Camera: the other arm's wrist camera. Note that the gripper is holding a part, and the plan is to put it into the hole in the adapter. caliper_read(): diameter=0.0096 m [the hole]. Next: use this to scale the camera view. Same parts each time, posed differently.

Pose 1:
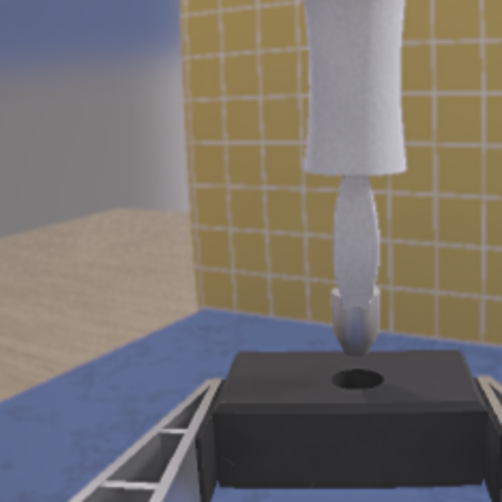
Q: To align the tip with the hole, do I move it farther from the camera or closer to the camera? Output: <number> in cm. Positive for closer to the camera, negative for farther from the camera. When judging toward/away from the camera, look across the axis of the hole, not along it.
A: 0.05
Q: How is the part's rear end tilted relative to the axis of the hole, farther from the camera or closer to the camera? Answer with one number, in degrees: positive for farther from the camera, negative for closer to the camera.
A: 0
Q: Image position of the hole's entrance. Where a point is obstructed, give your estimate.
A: [357, 379]
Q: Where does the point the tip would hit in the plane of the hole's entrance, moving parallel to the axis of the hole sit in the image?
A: [356, 378]

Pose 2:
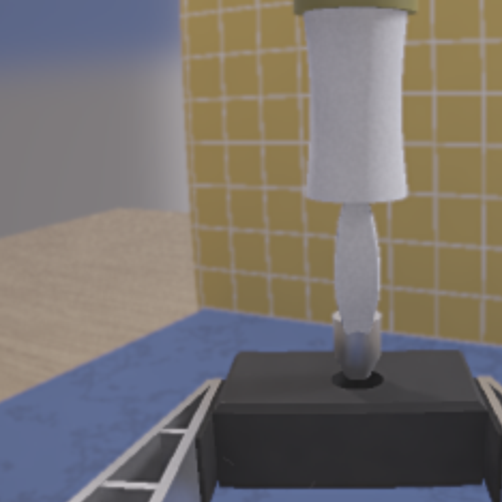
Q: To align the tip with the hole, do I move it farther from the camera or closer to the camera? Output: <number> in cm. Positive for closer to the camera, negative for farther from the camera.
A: 0.00
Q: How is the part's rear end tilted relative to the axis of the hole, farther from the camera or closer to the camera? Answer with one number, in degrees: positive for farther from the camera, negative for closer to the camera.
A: 0
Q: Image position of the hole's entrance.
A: [357, 379]
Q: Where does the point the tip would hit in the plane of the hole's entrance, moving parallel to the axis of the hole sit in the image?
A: [357, 379]

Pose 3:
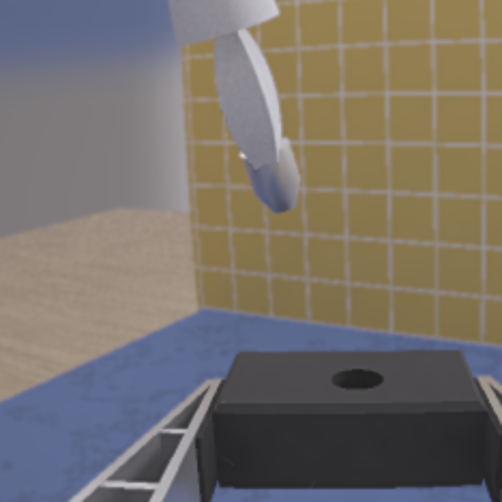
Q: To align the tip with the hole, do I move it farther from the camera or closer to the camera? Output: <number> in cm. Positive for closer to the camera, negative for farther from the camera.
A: 0.40
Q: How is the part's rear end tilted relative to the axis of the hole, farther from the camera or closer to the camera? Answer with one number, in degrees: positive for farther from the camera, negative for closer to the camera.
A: -13
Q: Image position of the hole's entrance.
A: [357, 379]
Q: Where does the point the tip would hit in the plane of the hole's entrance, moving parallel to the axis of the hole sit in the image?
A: [289, 372]

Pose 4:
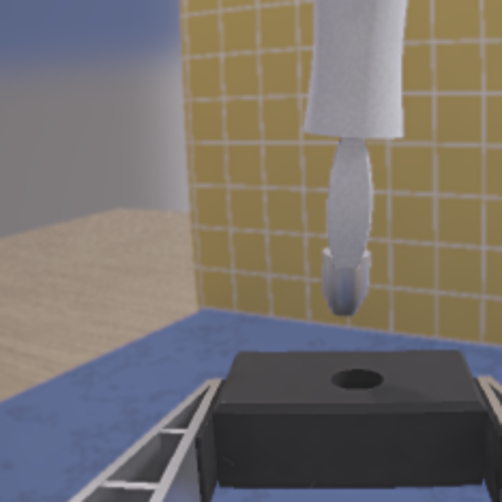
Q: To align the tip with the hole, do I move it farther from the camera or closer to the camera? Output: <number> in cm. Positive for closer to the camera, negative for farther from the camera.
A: 0.51
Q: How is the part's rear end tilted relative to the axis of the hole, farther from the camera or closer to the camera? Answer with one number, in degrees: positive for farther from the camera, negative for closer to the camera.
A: -2
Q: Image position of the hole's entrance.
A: [357, 379]
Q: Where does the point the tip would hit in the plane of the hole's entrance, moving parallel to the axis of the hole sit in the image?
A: [344, 368]

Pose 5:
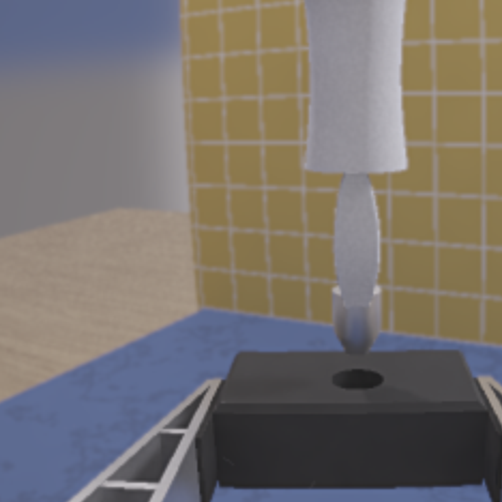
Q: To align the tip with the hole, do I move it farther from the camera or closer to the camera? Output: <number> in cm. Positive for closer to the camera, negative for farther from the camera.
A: 0.00
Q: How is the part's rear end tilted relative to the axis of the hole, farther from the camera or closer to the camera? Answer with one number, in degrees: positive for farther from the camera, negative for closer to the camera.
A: 0
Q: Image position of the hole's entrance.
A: [357, 379]
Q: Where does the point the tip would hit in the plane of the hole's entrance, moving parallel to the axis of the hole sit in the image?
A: [357, 379]

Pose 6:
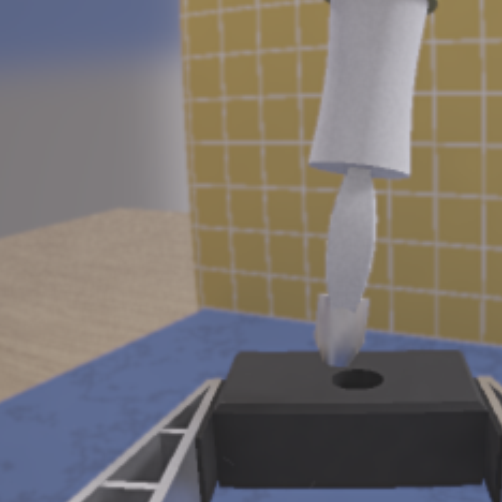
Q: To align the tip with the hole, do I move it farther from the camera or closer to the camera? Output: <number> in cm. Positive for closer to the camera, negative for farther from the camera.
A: -0.78
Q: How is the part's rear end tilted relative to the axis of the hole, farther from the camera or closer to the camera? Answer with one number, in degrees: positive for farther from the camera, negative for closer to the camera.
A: 14
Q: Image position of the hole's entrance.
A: [357, 379]
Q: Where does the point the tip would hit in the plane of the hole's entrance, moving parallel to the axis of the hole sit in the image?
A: [336, 397]

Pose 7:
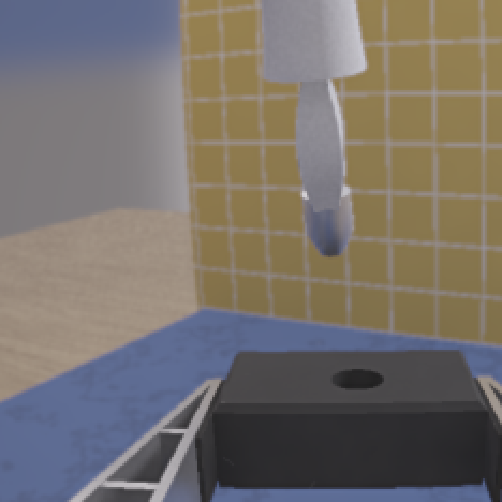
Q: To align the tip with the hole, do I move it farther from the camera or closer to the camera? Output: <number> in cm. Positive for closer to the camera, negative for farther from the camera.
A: 0.59
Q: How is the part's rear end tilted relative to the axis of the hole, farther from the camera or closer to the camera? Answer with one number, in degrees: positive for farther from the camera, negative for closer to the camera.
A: -11
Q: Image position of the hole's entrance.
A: [357, 379]
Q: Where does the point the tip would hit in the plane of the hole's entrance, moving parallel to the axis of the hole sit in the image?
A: [333, 367]

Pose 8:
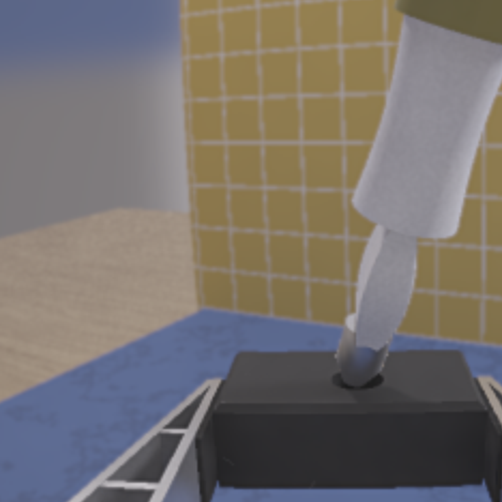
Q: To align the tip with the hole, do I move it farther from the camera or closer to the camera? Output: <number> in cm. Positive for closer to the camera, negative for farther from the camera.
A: -0.22
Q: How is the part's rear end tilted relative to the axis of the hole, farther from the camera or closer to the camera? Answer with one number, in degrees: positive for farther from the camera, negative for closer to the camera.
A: -12
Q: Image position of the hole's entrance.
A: [357, 379]
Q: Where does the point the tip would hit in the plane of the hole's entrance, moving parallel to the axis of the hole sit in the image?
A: [353, 384]
